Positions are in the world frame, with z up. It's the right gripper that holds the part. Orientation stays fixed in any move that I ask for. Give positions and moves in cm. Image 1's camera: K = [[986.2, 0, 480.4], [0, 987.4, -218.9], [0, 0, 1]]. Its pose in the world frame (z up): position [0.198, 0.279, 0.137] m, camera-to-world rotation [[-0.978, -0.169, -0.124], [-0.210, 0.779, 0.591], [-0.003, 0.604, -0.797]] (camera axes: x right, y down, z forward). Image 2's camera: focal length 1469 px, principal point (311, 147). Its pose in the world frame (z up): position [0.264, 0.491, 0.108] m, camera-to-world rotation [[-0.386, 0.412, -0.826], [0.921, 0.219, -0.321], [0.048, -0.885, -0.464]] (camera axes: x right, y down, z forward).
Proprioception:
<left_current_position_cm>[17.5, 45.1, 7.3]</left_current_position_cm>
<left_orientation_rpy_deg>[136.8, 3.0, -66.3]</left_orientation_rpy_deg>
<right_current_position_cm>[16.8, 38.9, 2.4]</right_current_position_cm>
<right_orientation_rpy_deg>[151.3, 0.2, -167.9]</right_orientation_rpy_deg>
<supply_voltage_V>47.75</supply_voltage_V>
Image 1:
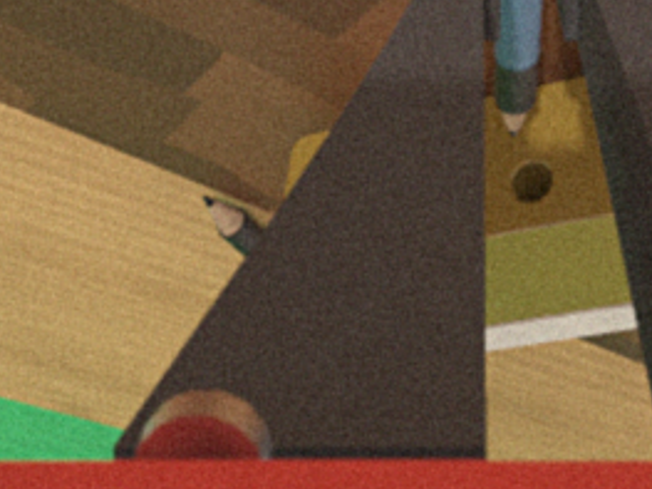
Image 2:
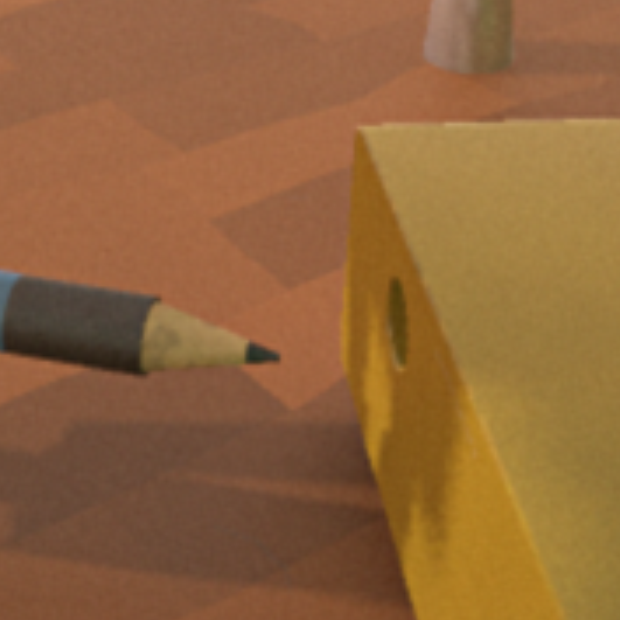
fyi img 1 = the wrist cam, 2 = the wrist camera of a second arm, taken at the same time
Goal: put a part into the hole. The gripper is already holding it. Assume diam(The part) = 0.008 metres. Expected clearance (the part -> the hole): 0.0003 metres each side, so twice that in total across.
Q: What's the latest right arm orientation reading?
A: [151.3, 0.2, -167.9]

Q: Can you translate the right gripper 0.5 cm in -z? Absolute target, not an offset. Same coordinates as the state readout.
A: [16.8, 38.9, 1.9]
